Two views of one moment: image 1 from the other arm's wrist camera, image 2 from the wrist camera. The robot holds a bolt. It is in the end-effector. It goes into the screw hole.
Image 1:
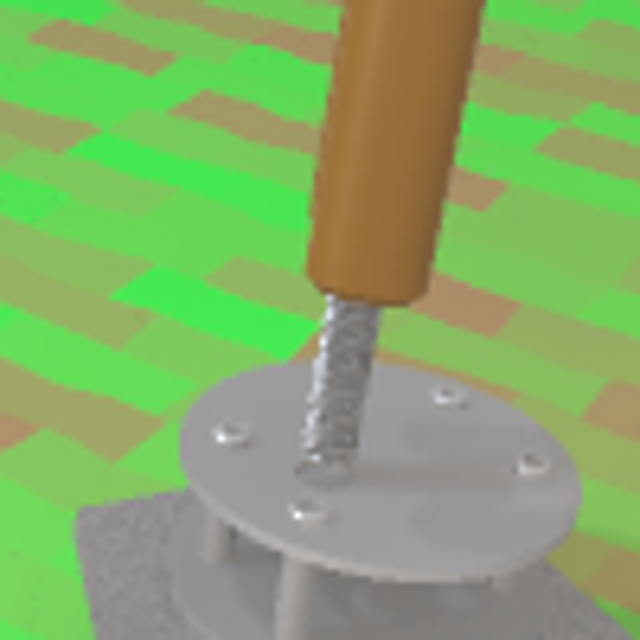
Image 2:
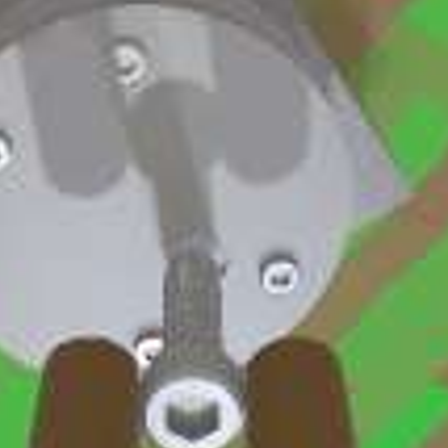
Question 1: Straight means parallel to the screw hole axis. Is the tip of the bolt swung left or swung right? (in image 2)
It's swung right.
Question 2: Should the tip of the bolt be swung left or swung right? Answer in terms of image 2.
It should be swung left.
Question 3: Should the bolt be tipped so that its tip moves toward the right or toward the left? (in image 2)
Its tip should move toward the left.
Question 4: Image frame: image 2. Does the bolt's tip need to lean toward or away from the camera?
It needs to lean toward the camera.
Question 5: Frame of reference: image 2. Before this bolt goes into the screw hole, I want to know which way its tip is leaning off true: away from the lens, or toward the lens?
Away from the lens
